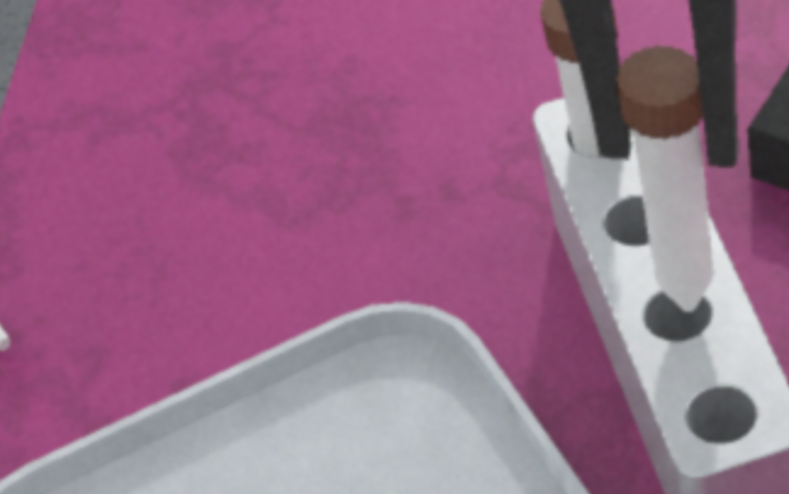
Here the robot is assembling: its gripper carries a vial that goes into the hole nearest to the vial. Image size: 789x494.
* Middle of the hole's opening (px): (677, 313)
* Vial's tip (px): (688, 305)
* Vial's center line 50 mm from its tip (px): (671, 171)
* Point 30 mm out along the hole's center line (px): (667, 236)
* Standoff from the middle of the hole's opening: 0.8 mm
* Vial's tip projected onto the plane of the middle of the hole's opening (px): (688, 307)
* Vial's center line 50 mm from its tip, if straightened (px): (671, 171)
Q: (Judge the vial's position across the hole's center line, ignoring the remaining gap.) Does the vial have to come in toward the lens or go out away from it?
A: in
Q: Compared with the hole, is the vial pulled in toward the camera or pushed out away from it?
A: Pushed out
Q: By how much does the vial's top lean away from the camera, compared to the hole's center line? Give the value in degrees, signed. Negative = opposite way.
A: 0.0
